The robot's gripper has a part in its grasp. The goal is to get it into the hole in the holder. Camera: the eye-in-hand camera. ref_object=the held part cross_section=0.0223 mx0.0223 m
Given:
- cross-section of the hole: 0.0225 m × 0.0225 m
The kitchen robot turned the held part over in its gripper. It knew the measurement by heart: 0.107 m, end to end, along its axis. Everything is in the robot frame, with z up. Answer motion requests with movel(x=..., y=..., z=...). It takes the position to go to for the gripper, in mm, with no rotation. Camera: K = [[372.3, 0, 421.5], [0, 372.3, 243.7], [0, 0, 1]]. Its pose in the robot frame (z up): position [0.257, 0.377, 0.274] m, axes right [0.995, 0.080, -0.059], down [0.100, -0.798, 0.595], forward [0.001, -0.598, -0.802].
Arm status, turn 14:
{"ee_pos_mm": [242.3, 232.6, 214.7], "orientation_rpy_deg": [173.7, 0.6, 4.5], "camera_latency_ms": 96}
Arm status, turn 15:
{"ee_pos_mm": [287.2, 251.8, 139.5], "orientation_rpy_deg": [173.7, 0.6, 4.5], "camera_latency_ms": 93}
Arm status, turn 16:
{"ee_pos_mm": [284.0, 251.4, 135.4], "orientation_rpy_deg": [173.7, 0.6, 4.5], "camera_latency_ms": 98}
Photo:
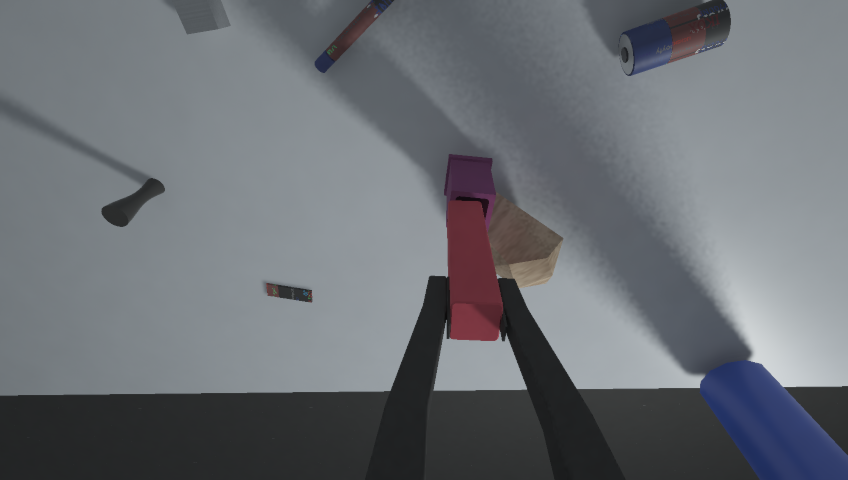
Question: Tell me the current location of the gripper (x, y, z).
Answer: [284.0, 251.4, 135.4]
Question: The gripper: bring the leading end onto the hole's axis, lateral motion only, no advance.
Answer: movel(x=288.1, y=253.9, z=135.4)
